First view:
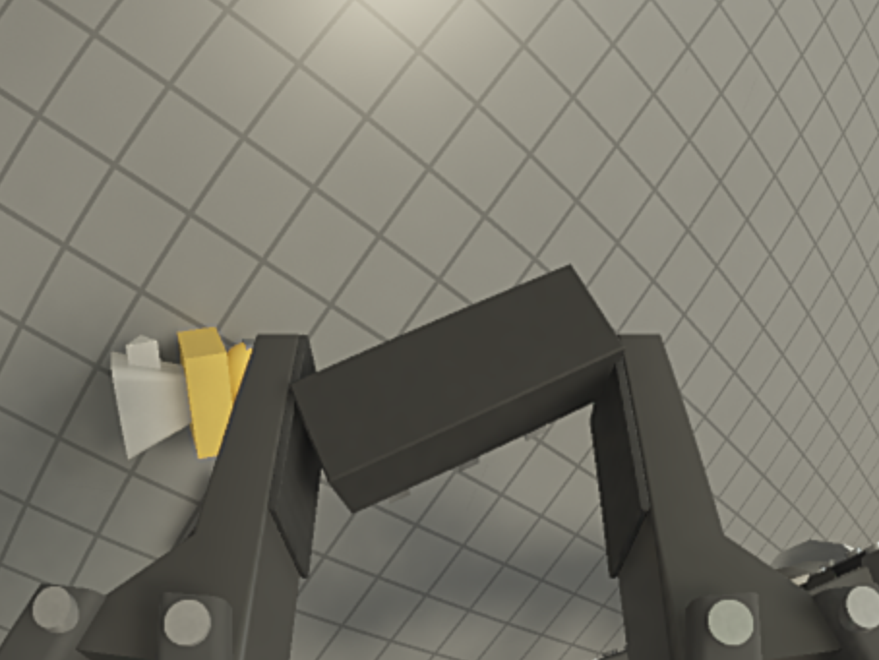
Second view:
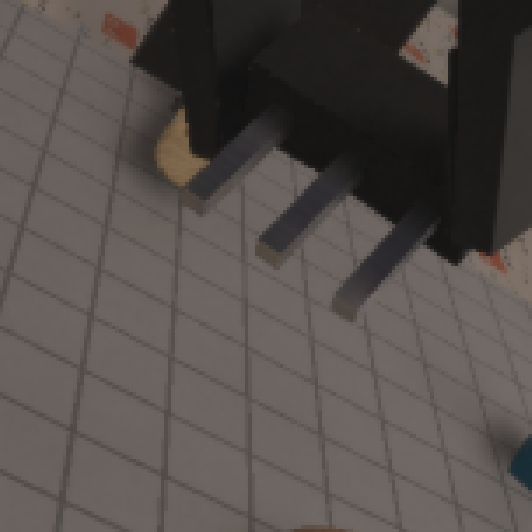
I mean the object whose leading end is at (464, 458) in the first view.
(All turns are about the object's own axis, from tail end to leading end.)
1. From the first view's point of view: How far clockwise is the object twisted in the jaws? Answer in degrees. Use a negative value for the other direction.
-25.3
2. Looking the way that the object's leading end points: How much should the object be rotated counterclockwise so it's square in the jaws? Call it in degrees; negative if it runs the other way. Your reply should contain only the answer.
-25.3
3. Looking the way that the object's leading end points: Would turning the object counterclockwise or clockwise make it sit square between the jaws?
clockwise
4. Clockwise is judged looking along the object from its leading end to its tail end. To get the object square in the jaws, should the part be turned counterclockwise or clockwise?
counterclockwise
